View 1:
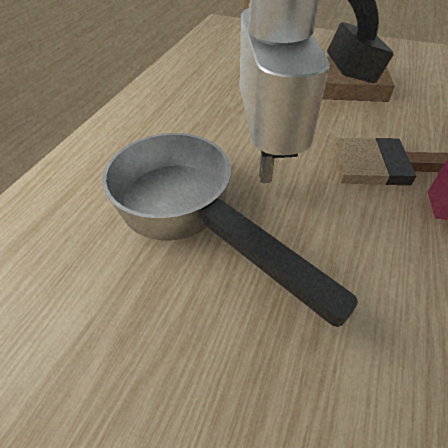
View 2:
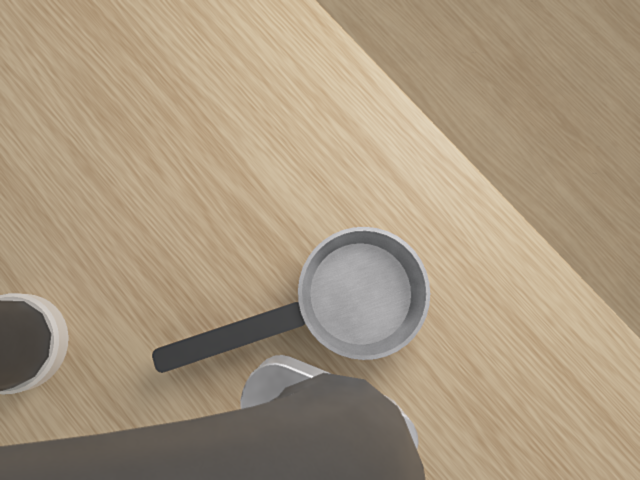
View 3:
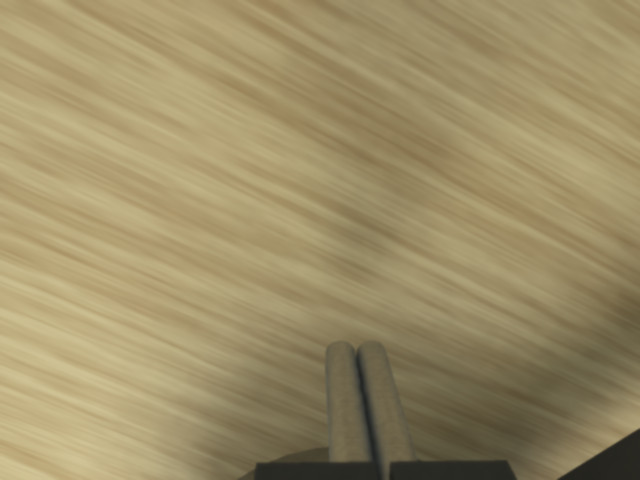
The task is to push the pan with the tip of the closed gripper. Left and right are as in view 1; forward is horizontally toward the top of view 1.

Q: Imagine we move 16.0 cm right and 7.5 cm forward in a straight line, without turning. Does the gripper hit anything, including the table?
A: No
